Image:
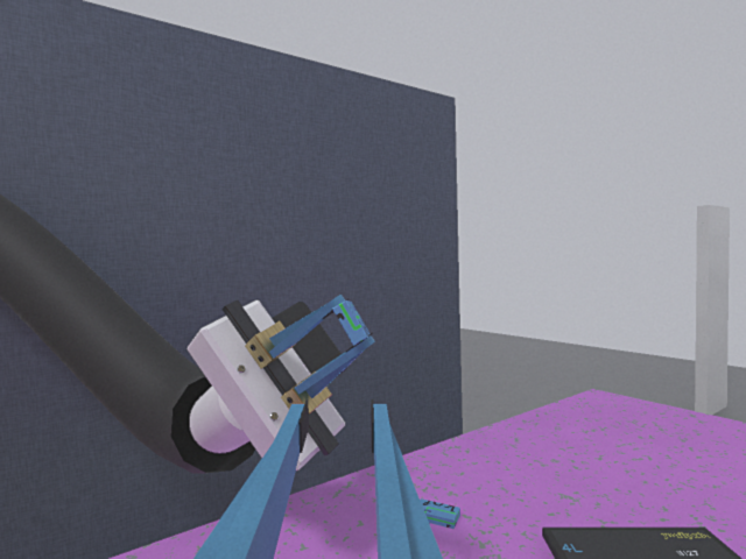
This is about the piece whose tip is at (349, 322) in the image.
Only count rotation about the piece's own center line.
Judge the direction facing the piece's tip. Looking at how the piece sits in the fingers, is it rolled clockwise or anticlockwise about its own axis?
clockwise
